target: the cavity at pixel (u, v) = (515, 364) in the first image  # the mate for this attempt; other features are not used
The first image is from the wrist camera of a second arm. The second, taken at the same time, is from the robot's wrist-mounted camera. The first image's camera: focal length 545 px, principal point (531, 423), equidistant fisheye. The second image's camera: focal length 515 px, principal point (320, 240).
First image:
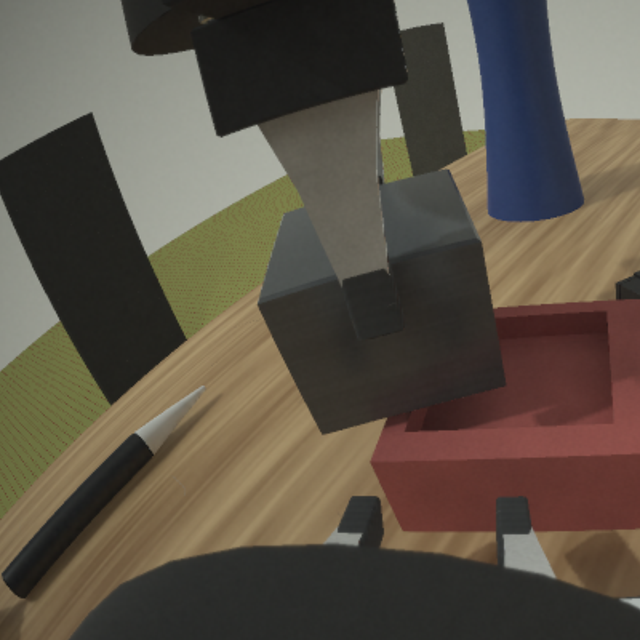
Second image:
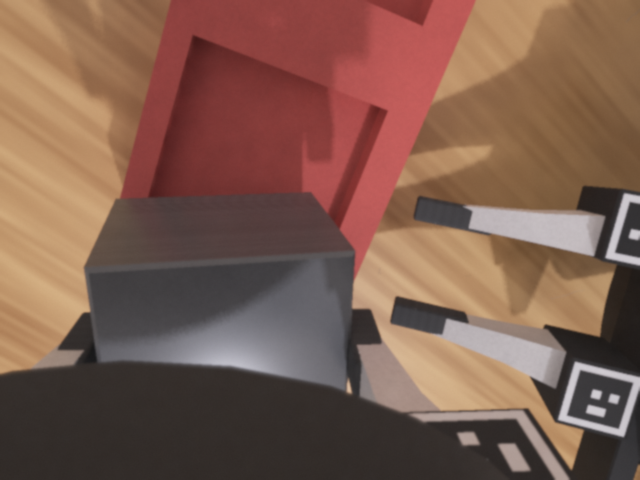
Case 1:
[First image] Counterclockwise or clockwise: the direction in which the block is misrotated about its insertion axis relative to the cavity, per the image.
counterclockwise
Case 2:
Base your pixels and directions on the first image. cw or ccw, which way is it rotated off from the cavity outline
ccw
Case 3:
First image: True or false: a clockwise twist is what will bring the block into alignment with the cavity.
True
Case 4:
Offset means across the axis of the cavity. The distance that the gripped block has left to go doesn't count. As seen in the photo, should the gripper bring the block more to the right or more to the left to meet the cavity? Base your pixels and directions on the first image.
It should bring it more to the right.
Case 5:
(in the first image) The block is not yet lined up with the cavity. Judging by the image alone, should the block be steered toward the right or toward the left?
Toward the right
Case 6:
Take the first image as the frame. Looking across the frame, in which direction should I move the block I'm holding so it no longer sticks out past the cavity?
To the right.
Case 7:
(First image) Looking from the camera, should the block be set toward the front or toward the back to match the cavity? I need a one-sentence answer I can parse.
It should be set toward the front.
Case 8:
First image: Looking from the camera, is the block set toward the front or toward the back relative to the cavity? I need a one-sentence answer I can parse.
It is set toward the back.
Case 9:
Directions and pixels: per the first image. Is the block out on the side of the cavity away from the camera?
Yes
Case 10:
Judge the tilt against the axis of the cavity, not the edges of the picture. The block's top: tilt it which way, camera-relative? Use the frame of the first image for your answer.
Away from the camera.
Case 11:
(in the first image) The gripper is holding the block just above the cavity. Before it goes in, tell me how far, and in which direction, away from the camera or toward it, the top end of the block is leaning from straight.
6 degrees, toward the camera
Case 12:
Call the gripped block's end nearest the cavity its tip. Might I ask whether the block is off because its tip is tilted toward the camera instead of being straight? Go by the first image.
No
